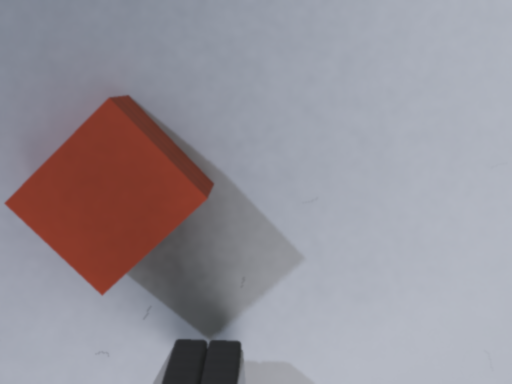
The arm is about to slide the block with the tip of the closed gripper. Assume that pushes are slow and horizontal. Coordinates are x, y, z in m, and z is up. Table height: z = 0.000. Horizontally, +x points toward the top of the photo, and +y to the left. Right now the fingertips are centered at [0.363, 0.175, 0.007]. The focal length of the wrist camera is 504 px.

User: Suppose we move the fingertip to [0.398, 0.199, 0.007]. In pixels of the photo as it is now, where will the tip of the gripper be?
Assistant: [85, 199]

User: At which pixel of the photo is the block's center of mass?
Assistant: [115, 192]

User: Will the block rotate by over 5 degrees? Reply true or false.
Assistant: true
